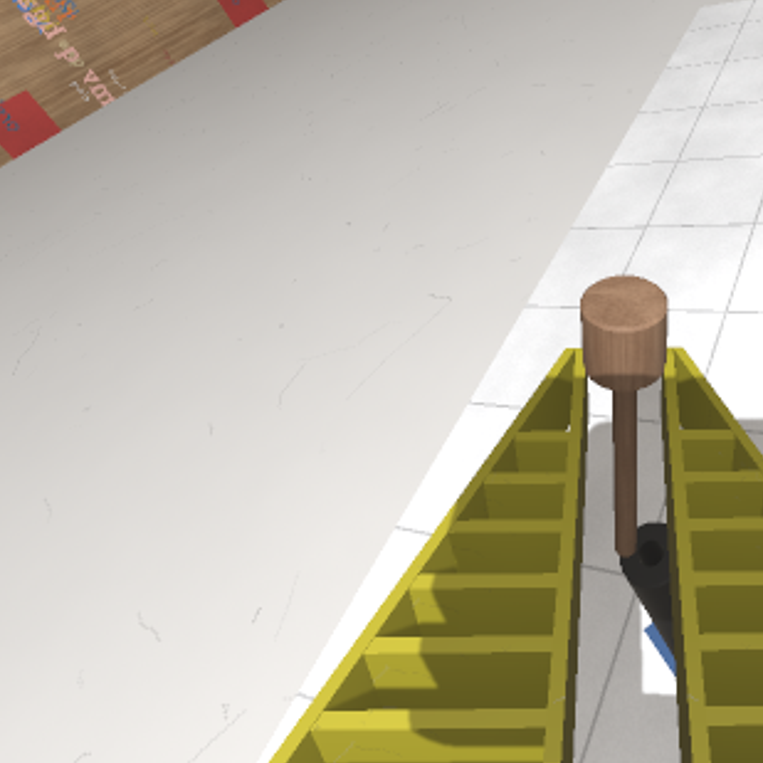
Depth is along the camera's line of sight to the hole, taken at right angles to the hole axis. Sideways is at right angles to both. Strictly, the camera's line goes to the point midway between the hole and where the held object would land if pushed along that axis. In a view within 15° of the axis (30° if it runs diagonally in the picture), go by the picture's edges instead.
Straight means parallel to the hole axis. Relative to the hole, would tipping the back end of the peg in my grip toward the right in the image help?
No
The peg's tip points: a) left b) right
a
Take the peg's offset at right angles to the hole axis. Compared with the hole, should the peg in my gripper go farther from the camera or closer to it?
It should go closer to the camera.
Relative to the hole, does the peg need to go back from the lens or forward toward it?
Forward toward the lens, 2.4 mm.
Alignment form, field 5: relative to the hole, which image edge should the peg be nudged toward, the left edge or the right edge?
Right edge
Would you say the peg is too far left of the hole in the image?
Yes
